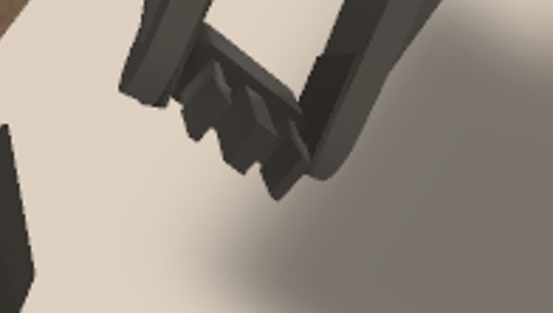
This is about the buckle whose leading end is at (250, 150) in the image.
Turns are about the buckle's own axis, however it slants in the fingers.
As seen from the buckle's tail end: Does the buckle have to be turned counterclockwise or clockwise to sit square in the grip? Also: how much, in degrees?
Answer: Clockwise, 13°
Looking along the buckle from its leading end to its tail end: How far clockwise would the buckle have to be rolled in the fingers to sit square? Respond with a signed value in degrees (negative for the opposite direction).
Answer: -13
